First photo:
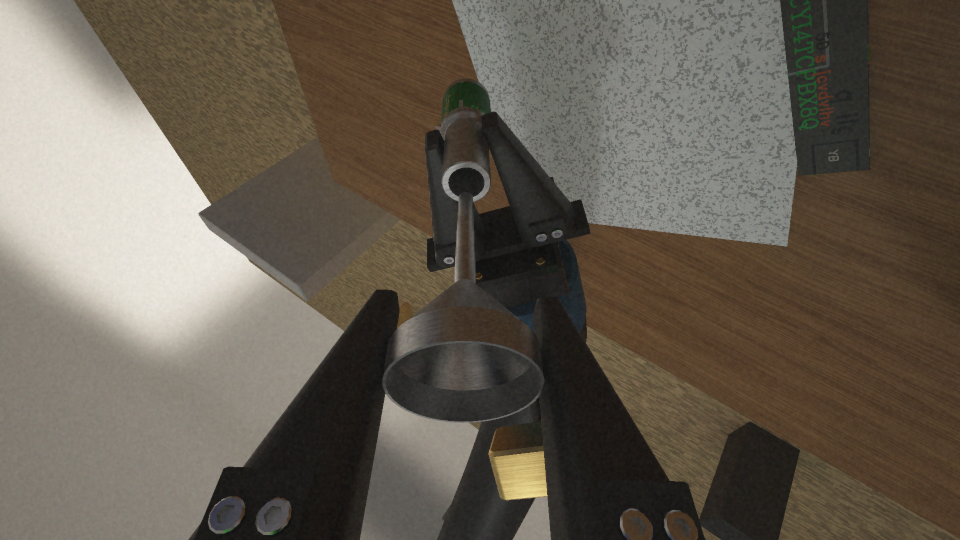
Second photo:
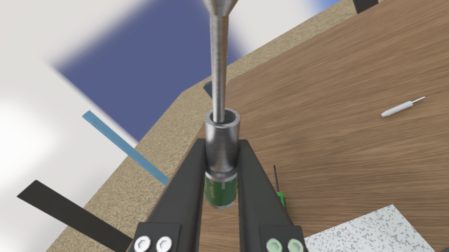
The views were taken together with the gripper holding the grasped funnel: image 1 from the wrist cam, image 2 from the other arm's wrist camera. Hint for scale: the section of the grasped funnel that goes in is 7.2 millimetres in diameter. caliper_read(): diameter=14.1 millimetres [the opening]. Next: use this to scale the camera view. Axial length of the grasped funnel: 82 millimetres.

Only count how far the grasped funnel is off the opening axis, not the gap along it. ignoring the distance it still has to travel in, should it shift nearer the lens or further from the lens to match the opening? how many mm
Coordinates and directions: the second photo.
further from the lens, 5.2 mm
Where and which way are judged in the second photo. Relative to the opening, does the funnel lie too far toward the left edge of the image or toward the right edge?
It lies too far toward the left edge.
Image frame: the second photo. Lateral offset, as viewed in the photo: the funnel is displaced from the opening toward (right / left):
Left
